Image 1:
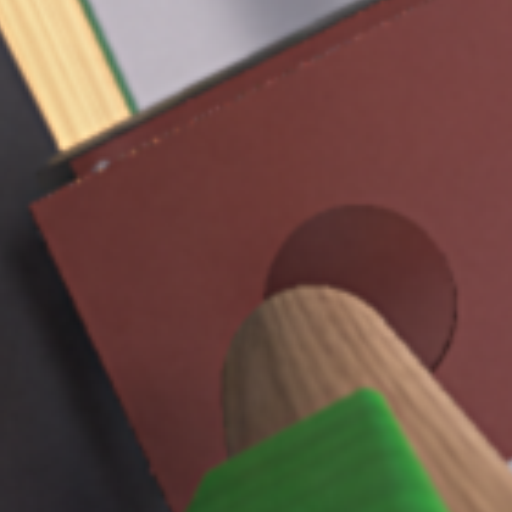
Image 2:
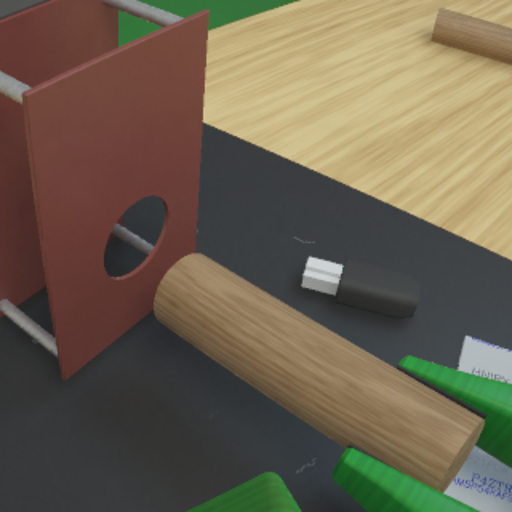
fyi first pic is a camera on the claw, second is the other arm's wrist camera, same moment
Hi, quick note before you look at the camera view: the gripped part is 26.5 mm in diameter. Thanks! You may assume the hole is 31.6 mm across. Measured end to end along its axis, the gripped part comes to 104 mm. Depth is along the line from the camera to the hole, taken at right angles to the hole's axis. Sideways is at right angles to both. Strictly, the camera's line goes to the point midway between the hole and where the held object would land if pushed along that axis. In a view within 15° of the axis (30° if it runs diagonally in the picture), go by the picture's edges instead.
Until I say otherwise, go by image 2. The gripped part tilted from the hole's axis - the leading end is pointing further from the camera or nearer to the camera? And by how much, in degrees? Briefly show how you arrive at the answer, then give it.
If it were straight, the gripped part would be seen about 64° from end-on
It's seen about 57° from end-on
Its tail end leans 64 - 57 = 7° nearer to the camera, so its leading end points further from the camera
So: Further, 7 deg
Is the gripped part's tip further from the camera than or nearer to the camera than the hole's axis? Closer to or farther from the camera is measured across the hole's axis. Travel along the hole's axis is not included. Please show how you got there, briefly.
Image 2: leading end at (183, 289), hole at (137, 238)
Image 1: leading end at (314, 386), hole at (360, 303)
Let g be the gap along the axis, d the offset away from image 2's camera, and s the offset downward in image 2
s ≈ 6.2 mm
In image 2 it looks 21.7 mm out along the axis: 0.85 g + 0.52 d - 0.01 s = 21.7
In image 1 it looks -10.2 mm across the axis (right is positive): -0.72 d - 0.69 s = -10.2
Solving: g = 20.6 mm, d = 8.2 mm
So: Further
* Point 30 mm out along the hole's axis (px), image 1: (388, 379)
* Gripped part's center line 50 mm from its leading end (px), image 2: (302, 365)
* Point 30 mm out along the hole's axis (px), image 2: (206, 281)
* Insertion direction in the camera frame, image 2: [-0.78, -0.43, 0.45]
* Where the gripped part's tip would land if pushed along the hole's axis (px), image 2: (138, 260)
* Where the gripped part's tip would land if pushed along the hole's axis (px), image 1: (304, 333)
